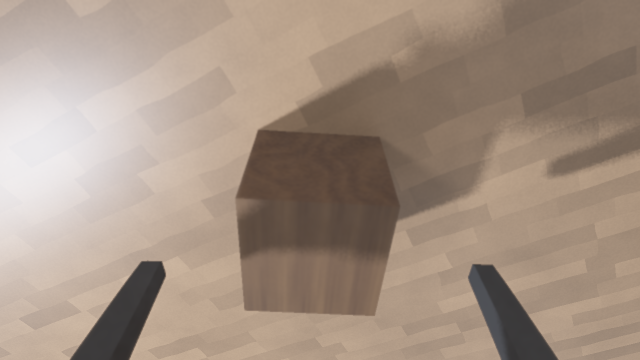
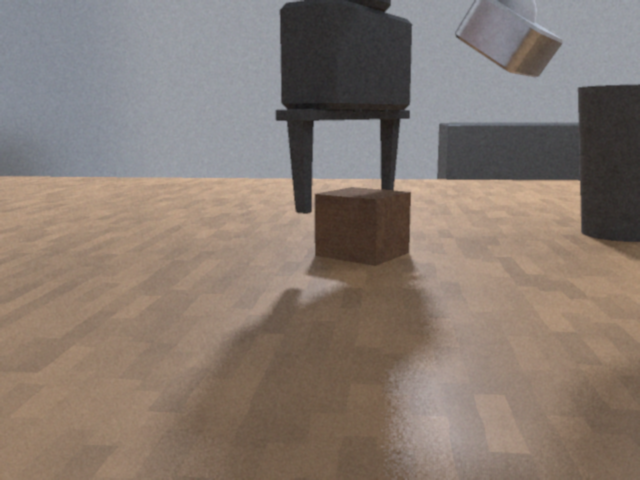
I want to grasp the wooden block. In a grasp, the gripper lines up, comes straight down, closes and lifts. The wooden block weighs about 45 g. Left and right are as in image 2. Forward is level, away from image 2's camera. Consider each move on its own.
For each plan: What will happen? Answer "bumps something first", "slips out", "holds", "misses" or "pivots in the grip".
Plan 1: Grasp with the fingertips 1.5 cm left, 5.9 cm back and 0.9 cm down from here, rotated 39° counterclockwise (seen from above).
bumps something first
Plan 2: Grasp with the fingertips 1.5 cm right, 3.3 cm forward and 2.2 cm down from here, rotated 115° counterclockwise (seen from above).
misses
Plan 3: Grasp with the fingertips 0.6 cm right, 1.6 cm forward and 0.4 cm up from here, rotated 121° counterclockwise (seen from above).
slips out
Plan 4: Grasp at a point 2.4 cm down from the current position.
holds
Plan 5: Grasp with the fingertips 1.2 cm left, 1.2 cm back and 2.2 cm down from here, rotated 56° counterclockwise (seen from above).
slips out
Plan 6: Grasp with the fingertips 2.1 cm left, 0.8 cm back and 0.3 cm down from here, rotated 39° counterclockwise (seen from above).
slips out
